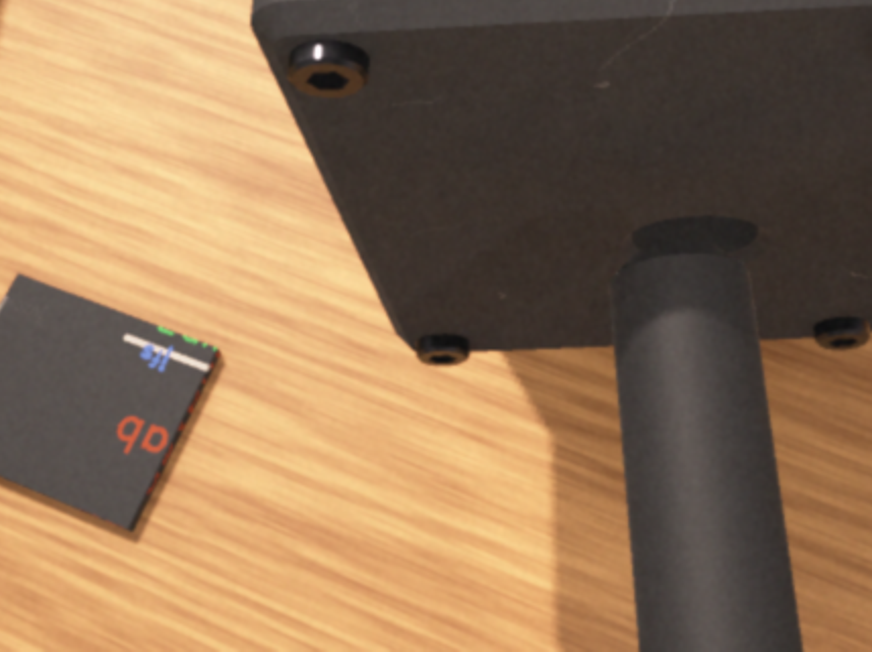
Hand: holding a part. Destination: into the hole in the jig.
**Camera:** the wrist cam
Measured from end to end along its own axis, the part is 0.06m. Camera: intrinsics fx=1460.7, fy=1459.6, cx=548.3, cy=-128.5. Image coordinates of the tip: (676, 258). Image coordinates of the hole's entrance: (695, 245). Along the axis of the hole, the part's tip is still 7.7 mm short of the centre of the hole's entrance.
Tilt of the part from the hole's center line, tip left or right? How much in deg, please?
2.2 degrees left

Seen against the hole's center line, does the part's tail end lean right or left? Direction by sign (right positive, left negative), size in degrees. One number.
2.2

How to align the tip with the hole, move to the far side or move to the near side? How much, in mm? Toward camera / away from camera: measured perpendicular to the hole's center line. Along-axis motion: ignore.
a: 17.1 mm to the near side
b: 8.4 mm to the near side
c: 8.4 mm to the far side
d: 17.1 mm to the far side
d

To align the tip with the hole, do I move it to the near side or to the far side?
Far side

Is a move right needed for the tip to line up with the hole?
Yes
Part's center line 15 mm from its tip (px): (698, 452)
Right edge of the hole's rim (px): (759, 242)
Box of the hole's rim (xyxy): [632, 220, 759, 269]
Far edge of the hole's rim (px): (697, 269)
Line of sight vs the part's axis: 68.6 degrees
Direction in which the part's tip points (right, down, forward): [-0.06, -0.80, 0.60]
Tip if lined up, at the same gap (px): (702, 327)
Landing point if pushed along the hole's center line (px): (670, 169)
